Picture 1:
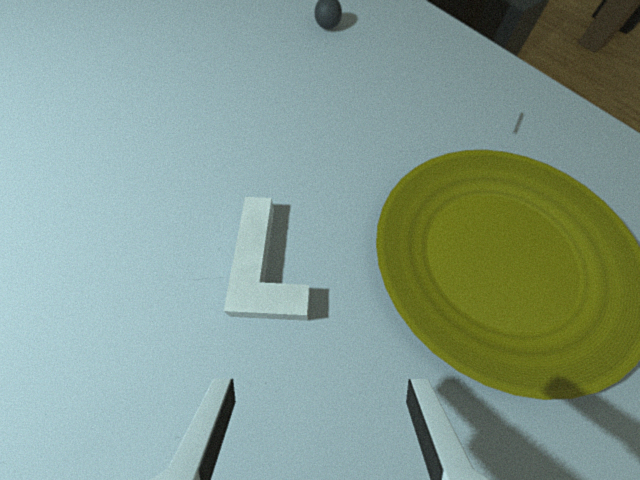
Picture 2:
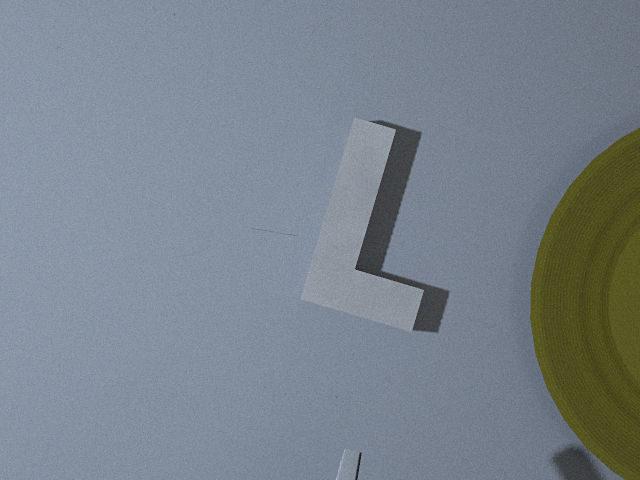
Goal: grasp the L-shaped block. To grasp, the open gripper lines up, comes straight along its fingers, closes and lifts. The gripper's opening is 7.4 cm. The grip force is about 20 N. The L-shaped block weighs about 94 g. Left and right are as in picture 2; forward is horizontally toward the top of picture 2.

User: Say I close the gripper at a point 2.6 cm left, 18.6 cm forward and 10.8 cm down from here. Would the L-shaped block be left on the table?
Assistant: Yes
